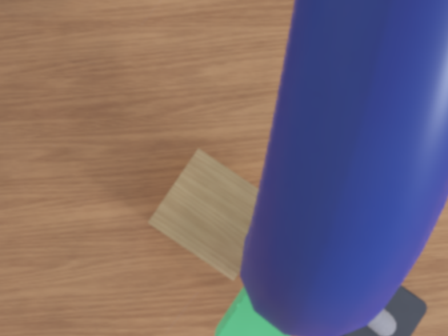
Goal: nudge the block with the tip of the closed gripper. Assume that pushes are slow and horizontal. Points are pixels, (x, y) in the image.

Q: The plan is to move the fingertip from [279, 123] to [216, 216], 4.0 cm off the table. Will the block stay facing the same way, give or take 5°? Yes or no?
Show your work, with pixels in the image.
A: In the image, it goes mostly down.
The center of mass is at [215, 215].
The push's line passes through the center of mass.
Pushing down, through the center of mass, slides it with almost no turn.
Answer: Yes
